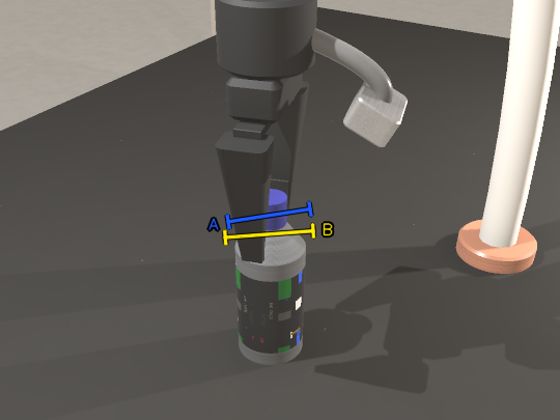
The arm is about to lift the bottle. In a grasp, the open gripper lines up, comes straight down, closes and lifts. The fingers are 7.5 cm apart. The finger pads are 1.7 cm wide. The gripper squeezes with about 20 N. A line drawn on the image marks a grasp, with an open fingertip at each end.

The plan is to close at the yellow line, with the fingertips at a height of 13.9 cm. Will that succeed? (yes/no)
no
